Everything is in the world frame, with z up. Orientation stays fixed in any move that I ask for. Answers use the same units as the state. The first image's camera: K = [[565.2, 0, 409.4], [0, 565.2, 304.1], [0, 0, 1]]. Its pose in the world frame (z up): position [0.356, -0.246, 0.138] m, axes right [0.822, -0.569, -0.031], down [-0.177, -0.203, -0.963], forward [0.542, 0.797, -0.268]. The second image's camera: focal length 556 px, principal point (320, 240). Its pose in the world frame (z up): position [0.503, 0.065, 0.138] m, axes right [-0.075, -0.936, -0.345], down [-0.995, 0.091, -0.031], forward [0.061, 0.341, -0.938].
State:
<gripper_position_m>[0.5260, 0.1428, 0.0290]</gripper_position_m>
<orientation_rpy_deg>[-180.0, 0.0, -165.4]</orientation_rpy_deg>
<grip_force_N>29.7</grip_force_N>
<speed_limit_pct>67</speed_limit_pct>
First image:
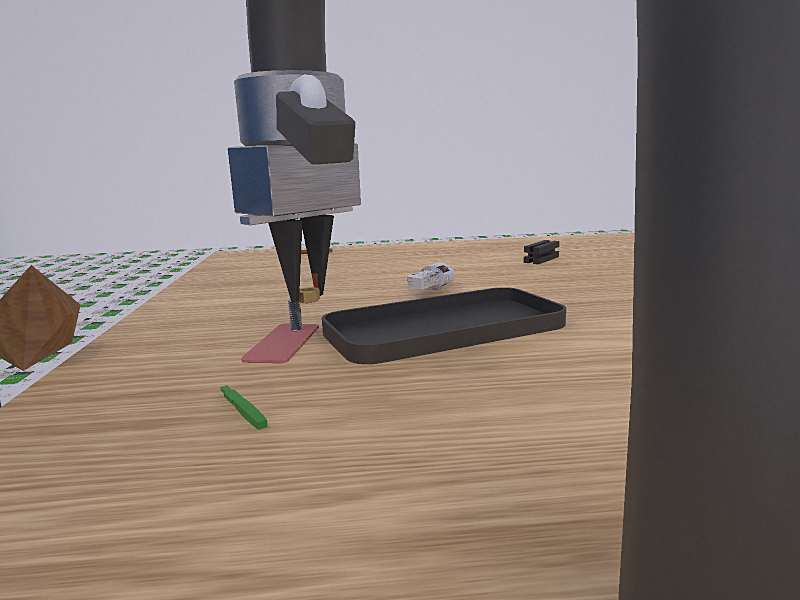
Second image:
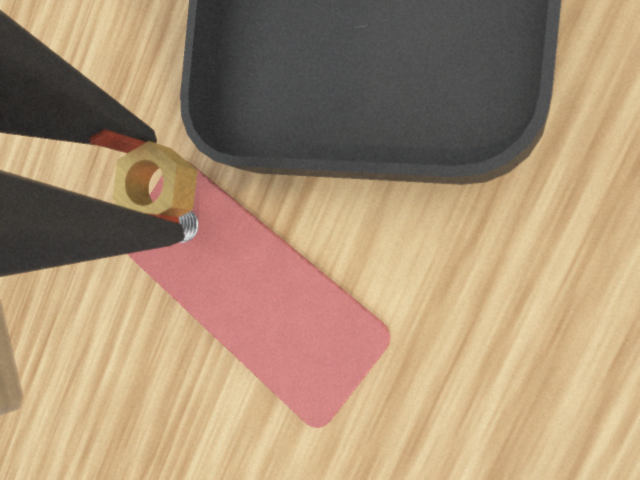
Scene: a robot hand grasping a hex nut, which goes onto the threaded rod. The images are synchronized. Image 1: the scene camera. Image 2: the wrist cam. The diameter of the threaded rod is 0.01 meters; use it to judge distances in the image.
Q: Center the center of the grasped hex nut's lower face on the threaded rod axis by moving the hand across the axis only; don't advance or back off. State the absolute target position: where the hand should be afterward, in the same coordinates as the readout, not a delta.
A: [0.5197, 0.1553, 0.0290]

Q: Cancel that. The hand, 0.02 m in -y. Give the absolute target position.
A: [0.5260, 0.1228, 0.0290]
